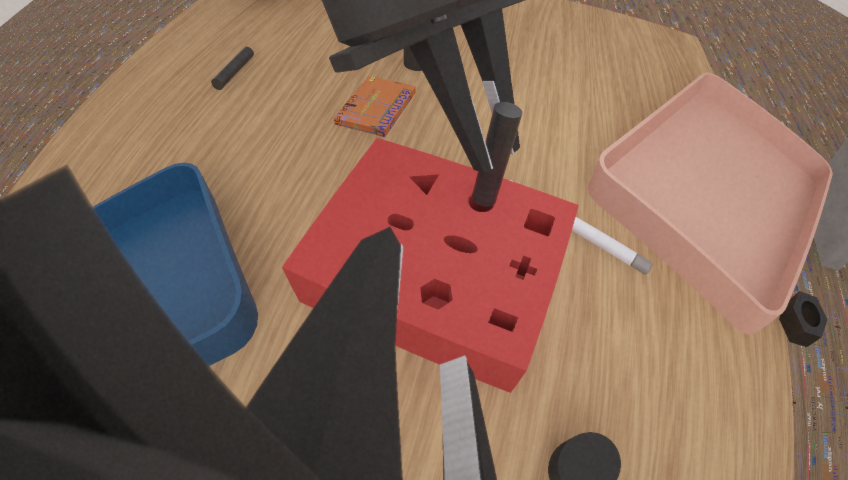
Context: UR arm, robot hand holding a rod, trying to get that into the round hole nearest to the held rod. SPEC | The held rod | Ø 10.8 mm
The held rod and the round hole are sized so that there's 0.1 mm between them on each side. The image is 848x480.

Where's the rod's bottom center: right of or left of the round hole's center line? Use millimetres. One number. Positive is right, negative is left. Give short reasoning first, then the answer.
Bottom at [484, 197], round hole at [481, 201]
Gap along the axis ≈ 3.0 mm
Pushed straight in, it lands at [483, 201]
Its miss has a component of 2.1 px right
Scale that way ≈ 2.3 px/mm
Offset = 2.1 / 2.3 = 0.9 mm
Final answer: 0.9
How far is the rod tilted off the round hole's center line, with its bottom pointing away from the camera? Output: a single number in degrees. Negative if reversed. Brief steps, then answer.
If it were straight, the rod would be seen about 41° from end-on
It's seen about 49° from end-on
Its back end leans 49 - 41 = 8° farther from the camera, so its bottom points closer to the camera
Final answer: -8
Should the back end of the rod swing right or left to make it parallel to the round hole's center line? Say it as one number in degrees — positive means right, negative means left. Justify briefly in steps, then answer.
Bottom at [484, 197]
30 mm back along its center line: [499, 141]
If it were straight, that would be at [492, 146]
The difference has a component of 6.0 px right
At about 2.62 px/mm, that's 6.0 / 2.62 = 2.3 mm
Its back end leans asin(2.3 / 30) = 4° that way, so its bottom points left
Final answer: -4
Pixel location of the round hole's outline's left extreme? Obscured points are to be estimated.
[468, 199]
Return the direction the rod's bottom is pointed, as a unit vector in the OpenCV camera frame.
[-0.11, 0.65, 0.75]
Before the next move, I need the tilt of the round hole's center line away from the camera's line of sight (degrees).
40 deg
